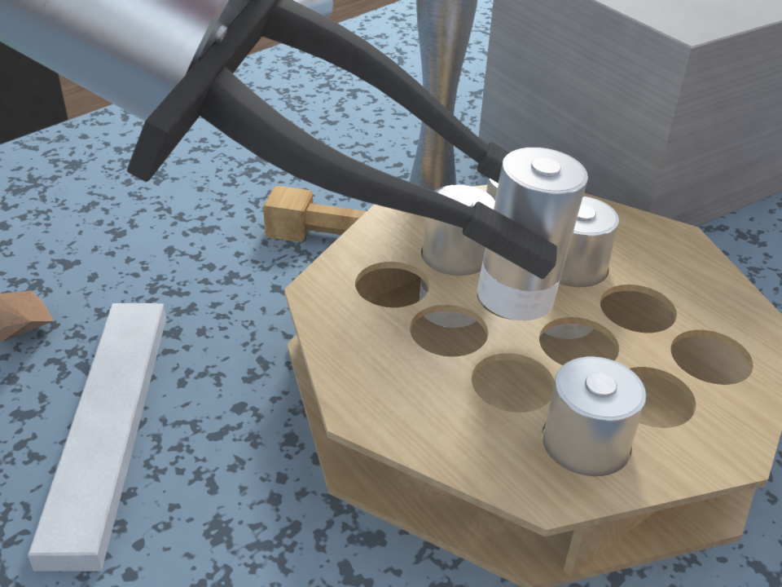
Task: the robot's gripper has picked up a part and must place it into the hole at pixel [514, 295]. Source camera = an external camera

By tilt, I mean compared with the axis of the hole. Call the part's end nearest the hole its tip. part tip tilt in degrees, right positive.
-3.4
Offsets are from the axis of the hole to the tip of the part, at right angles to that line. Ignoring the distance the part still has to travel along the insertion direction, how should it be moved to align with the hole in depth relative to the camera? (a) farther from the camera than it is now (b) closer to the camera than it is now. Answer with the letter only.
a
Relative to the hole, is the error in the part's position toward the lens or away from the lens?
Toward the lens
